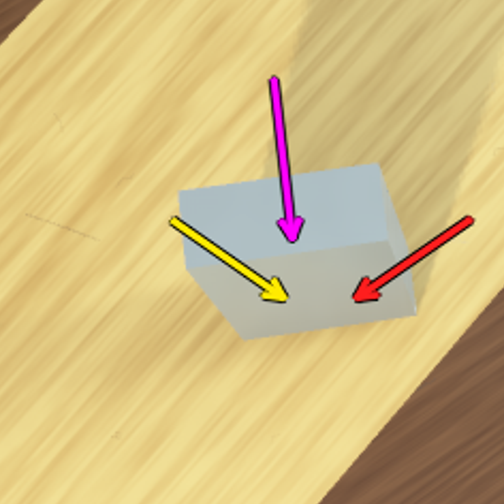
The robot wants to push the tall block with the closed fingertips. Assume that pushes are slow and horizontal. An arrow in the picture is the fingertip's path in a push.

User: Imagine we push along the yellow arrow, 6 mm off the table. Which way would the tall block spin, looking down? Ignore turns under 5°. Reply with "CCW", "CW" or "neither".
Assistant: CCW
